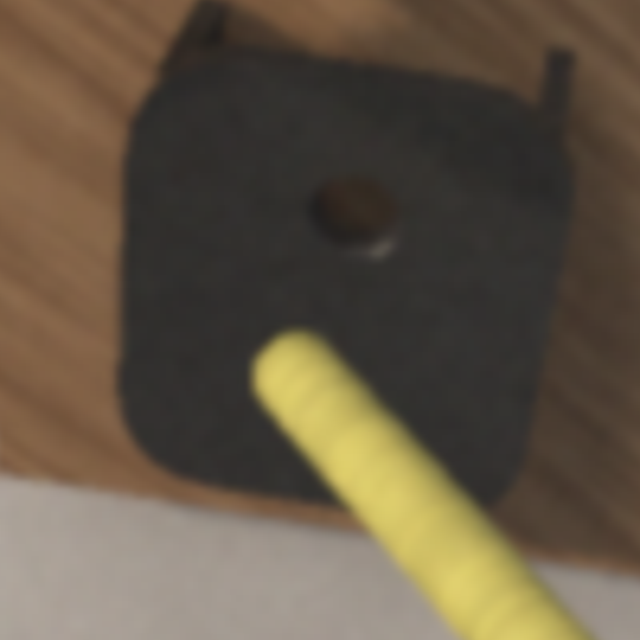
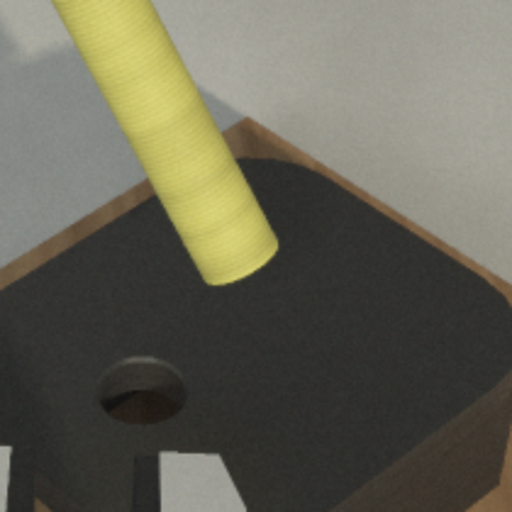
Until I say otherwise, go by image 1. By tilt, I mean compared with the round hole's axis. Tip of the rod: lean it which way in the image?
Right
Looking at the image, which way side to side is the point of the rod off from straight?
Left
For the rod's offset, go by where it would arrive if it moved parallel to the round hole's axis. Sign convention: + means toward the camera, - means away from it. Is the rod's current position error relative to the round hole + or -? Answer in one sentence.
The error is -.
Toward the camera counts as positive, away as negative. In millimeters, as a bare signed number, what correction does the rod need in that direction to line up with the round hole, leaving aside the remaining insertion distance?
10
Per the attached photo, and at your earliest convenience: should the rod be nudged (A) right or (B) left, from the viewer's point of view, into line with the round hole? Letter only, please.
A
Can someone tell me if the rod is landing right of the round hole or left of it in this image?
It's landing left of it.
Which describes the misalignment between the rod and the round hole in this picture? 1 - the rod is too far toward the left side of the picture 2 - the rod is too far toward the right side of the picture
1
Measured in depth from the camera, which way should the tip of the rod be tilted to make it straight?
Toward the camera
